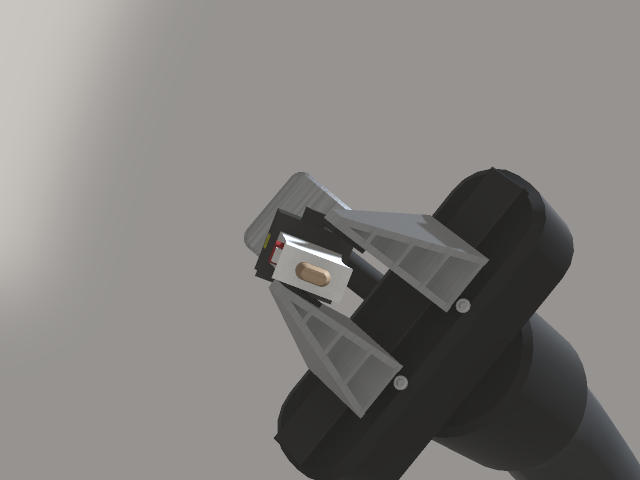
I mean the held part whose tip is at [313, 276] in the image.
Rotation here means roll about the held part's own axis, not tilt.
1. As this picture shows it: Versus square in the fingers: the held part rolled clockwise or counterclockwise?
counterclockwise
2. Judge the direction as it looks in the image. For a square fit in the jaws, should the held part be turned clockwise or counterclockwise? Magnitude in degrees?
17 deg clockwise
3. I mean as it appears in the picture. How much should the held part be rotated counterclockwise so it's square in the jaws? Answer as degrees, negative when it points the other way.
-17
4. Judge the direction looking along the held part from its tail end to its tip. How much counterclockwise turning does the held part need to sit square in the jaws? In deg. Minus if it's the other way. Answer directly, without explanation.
17
